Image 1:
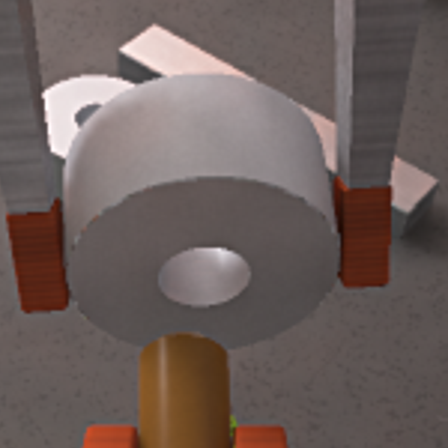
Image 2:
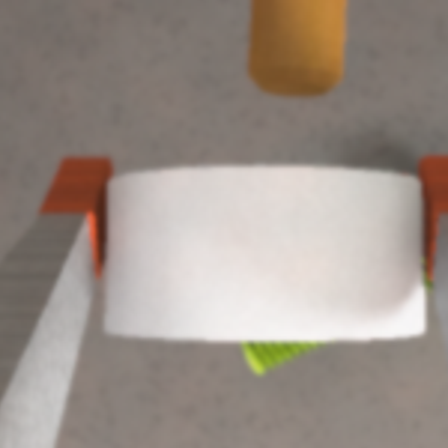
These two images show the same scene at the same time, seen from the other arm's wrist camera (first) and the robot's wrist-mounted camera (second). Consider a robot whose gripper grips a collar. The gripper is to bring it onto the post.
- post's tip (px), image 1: [183, 350]
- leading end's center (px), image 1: [204, 278]
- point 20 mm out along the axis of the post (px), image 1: [182, 252]
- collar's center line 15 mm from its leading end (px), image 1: [197, 209]
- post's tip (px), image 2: [294, 90]
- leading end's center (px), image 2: [264, 183]
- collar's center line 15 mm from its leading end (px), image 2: [264, 283]
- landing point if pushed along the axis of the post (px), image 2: [269, 89]
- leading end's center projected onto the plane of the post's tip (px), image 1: [206, 349]
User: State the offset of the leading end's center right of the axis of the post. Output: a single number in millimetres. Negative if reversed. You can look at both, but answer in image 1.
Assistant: 4
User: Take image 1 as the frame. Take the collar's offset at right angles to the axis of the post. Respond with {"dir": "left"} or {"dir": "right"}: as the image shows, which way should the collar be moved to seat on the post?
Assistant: {"dir": "left"}
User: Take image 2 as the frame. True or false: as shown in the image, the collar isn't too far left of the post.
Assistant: False
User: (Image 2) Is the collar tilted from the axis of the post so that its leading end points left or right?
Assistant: left
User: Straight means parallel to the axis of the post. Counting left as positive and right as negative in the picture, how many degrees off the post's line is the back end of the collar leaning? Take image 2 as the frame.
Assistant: -3°
